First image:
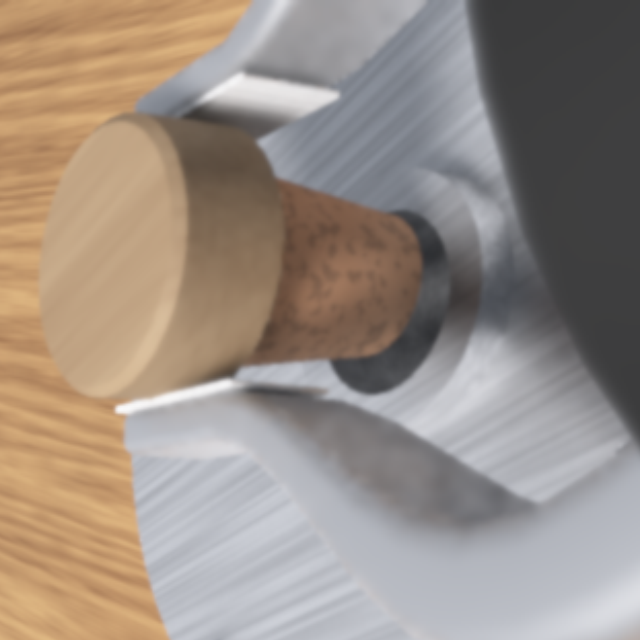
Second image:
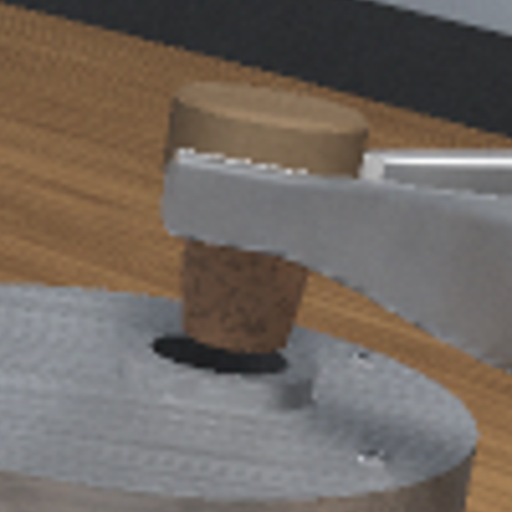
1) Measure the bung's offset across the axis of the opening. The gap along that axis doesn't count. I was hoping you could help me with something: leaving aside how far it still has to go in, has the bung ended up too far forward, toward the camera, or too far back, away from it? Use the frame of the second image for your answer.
back
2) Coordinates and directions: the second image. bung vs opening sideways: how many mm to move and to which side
2 mm, left
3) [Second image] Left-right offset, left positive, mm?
-2 mm
